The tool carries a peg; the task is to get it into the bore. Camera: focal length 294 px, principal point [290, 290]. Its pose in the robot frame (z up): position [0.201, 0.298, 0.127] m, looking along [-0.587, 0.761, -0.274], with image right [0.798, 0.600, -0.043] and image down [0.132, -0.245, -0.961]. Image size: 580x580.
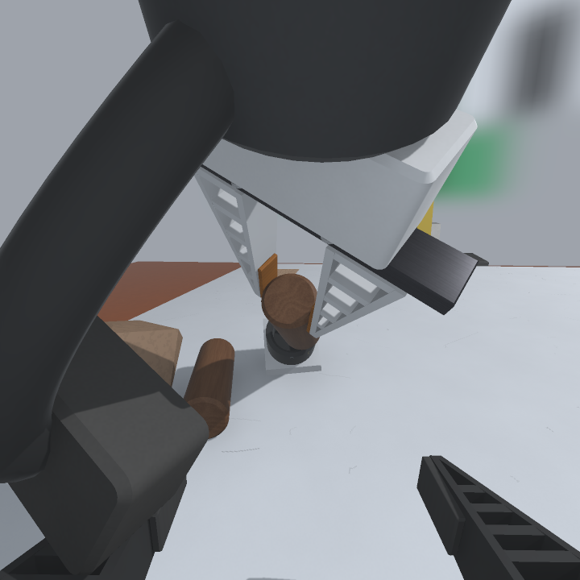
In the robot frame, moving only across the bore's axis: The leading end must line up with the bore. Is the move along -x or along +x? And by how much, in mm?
6.6 mm -x
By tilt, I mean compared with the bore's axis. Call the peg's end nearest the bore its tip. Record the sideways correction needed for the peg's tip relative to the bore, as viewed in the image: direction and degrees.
Left, 7°
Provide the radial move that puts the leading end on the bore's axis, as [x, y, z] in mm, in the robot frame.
[-6.6, -3.5, 1.8]
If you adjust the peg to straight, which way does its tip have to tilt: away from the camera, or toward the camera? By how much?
Toward the camera, 12 degrees
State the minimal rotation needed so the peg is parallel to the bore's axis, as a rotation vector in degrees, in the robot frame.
[-12, -2, 7]
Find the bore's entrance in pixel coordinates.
[291, 331]
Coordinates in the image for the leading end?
[301, 330]
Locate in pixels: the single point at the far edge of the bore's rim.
[294, 314]
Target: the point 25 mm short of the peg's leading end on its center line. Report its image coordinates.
[299, 323]
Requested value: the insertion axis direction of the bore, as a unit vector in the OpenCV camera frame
[-0.03, 0.50, 0.86]
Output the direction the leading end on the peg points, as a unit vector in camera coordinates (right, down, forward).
[0.12, 0.32, 0.94]
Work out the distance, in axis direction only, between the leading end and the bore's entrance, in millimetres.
6.0
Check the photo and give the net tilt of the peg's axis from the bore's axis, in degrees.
14
